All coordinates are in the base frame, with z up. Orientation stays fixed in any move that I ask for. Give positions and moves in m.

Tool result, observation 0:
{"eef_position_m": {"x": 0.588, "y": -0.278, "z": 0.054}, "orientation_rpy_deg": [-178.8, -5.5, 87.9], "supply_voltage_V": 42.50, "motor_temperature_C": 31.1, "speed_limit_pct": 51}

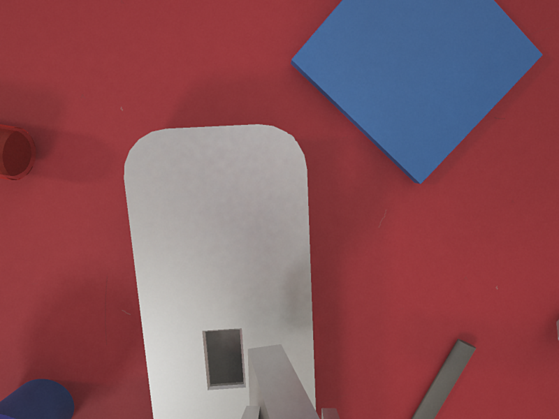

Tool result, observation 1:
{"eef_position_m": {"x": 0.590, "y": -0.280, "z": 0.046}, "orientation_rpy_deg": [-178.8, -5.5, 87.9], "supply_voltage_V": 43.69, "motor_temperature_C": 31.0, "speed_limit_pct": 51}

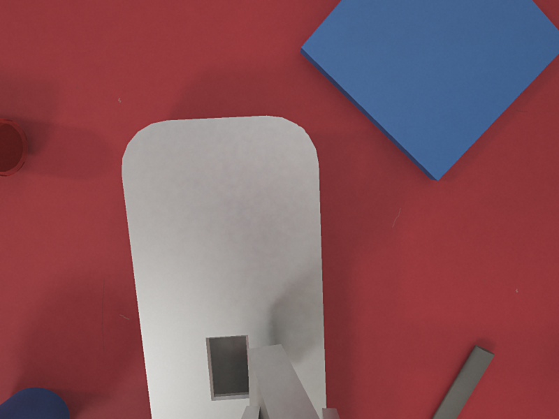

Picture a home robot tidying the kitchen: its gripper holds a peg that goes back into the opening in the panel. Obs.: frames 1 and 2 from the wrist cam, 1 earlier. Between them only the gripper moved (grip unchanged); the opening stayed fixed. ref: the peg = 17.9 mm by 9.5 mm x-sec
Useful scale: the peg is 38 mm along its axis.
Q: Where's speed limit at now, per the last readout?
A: 51%
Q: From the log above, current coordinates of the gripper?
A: {"x": 0.590, "y": -0.280, "z": 0.046}
